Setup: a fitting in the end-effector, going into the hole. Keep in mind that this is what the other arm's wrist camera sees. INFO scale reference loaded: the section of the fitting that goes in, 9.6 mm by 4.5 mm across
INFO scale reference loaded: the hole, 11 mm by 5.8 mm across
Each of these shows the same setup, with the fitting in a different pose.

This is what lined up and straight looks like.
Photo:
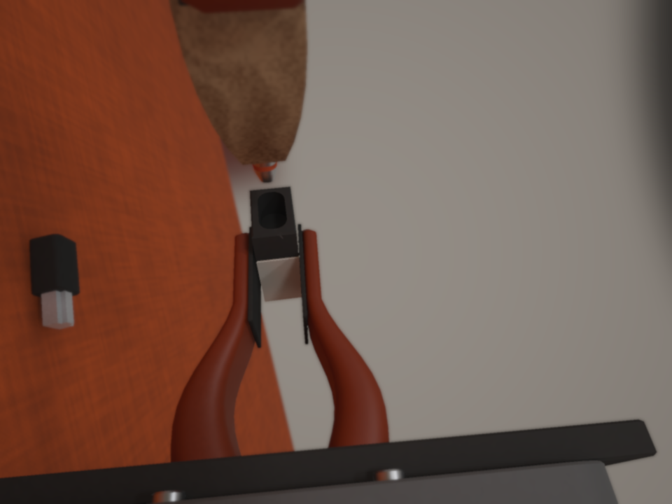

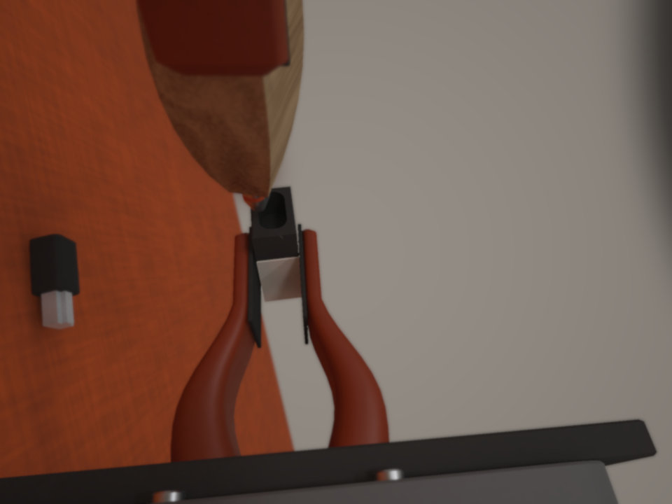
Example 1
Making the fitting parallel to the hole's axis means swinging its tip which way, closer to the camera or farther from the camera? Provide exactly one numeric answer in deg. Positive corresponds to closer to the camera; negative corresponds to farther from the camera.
0.0

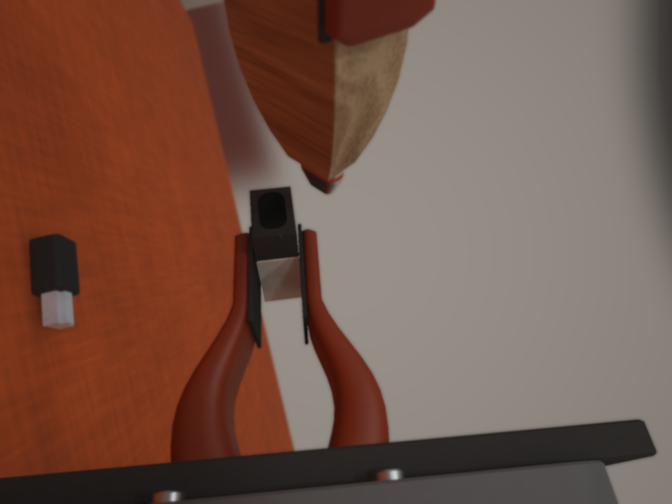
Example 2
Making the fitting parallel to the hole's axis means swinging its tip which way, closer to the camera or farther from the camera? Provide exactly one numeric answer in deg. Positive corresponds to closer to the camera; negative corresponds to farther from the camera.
-1.6
